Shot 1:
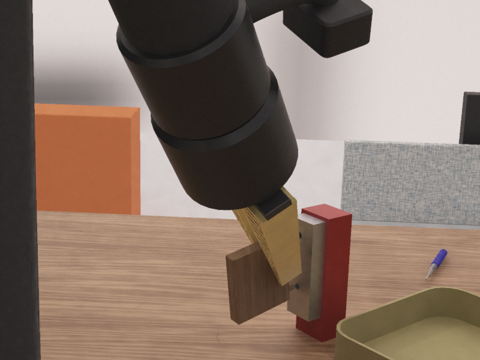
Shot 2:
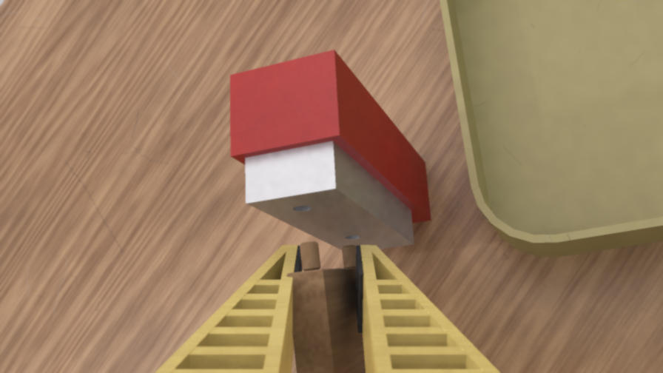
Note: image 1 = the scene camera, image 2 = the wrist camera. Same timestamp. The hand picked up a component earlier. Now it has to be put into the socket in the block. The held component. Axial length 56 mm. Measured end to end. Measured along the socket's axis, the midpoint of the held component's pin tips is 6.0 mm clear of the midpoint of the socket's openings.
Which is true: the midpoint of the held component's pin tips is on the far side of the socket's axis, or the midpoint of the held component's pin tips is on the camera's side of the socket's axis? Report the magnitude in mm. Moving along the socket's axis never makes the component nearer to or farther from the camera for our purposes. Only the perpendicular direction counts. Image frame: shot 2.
0.0 mm

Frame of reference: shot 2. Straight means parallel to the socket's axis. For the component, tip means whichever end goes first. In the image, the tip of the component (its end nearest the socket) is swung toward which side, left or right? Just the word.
left

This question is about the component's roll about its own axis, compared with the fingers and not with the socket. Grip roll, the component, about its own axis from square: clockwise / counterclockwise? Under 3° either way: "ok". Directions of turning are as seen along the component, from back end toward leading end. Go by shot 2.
Counterclockwise

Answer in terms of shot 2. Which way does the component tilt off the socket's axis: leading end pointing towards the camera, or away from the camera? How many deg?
9° towards

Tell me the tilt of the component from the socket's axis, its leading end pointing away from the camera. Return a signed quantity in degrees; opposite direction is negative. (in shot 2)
-9

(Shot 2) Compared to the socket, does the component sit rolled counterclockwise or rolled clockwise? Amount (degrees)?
4° clockwise

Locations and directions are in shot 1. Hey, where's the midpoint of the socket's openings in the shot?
(298, 261)

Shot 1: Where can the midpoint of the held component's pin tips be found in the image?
(292, 262)

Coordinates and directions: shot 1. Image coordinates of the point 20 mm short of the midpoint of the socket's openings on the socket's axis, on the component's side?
(277, 266)

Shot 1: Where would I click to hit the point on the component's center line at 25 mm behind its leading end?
(265, 274)

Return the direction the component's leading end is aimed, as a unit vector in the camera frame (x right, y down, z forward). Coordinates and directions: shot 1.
[0.79, -0.30, 0.53]

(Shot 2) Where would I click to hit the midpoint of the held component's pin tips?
(330, 244)

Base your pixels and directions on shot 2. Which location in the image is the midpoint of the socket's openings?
(330, 224)

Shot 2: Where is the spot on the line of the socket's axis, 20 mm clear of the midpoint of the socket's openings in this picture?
(333, 292)

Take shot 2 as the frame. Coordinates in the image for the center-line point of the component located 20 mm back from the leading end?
(338, 313)

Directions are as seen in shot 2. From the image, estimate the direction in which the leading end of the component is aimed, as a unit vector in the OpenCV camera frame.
[-0.11, -0.98, 0.15]

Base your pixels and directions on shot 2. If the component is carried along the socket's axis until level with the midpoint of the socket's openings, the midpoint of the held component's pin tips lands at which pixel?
(329, 224)

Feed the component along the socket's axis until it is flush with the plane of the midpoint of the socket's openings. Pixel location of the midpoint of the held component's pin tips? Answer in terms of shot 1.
(298, 261)

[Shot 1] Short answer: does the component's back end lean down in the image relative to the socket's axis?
Yes

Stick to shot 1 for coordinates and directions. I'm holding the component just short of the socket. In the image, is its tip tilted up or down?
Up
